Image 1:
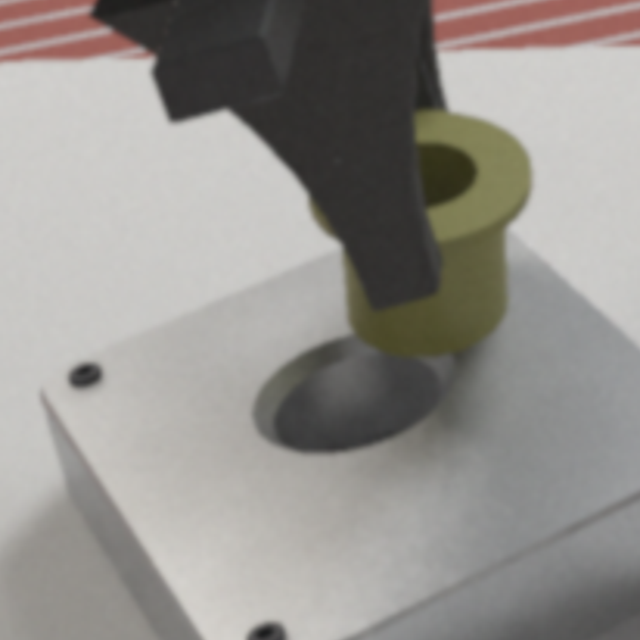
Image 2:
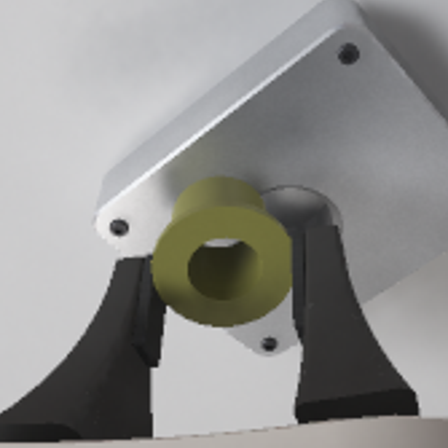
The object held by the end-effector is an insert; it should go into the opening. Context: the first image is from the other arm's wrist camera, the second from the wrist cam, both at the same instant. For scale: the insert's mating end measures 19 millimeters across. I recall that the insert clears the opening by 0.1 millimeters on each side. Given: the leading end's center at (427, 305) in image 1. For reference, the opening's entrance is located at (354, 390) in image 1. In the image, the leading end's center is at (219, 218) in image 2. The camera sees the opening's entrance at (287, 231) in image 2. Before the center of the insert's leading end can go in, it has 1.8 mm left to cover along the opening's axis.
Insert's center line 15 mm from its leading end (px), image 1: (421, 202)
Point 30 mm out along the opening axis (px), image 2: (299, 338)
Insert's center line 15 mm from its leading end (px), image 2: (223, 258)
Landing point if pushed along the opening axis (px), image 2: (219, 213)
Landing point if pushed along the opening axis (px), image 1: (430, 317)
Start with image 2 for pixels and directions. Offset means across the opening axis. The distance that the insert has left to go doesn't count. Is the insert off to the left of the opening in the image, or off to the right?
It's off to the left.
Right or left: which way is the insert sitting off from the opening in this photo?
left
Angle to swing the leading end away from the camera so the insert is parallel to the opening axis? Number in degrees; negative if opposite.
-9
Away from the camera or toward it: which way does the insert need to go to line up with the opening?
away
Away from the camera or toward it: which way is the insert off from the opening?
toward
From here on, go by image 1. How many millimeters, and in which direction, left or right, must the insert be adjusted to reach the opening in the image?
10.3 mm, left
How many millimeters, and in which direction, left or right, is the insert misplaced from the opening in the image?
10.3 mm, right
